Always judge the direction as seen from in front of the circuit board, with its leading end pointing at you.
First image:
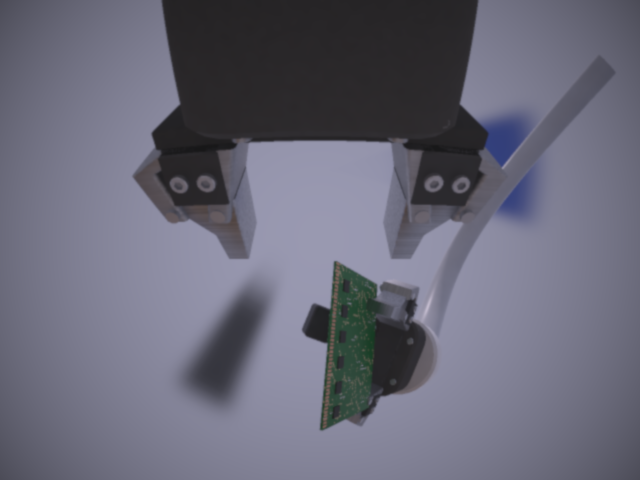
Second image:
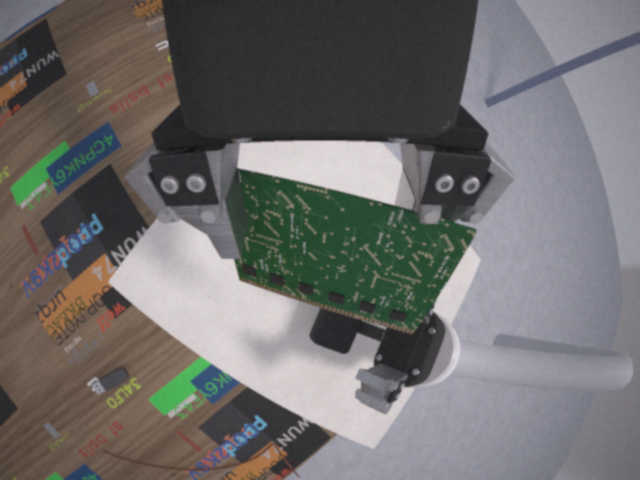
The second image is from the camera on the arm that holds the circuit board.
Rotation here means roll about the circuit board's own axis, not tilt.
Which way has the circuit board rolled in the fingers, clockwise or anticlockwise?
Anticlockwise
